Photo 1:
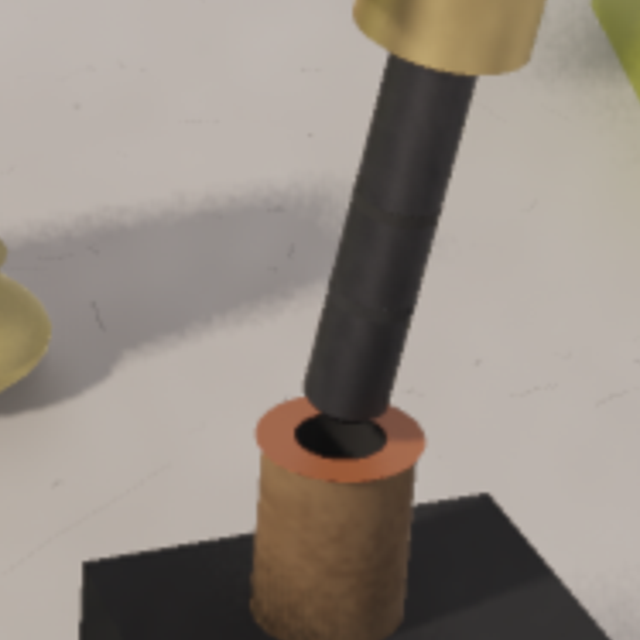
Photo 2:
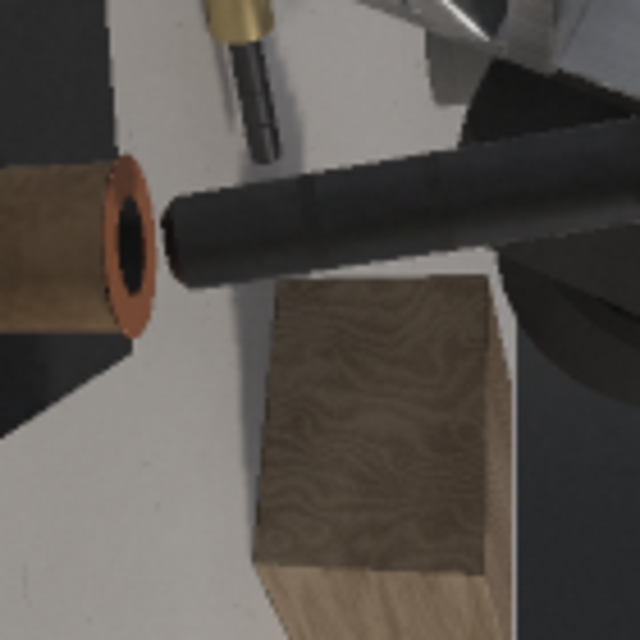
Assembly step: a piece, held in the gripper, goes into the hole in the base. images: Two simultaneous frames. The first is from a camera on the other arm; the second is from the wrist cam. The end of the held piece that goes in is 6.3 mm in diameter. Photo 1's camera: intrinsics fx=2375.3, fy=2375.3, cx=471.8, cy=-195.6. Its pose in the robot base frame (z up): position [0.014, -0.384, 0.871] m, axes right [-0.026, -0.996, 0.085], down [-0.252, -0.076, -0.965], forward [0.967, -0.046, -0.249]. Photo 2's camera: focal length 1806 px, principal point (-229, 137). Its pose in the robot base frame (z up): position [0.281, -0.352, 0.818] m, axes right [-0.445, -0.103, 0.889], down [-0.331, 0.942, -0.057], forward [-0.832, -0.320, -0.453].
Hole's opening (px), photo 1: (340, 436)
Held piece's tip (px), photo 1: (342, 406)
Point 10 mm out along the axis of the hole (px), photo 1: (350, 310)
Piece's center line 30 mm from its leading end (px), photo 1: (442, 31)
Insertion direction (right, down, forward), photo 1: [-0.09, 0.96, 0.25]
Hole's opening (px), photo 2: (131, 246)
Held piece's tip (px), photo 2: (168, 245)
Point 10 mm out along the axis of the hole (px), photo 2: (283, 241)
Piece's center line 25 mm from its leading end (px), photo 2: (575, 179)
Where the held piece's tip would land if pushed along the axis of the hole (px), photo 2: (131, 247)
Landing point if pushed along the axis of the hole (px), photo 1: (340, 437)
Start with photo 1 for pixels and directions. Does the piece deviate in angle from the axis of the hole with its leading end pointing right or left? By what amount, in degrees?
Left, 9 deg
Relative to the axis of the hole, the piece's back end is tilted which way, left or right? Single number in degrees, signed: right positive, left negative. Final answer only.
9
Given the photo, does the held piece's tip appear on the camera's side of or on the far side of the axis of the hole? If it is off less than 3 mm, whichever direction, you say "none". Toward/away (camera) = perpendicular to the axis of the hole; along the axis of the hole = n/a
none
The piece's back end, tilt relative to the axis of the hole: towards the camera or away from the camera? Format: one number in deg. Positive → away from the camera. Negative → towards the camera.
-4
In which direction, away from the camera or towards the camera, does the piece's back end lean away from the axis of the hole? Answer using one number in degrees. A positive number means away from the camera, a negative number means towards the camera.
-4
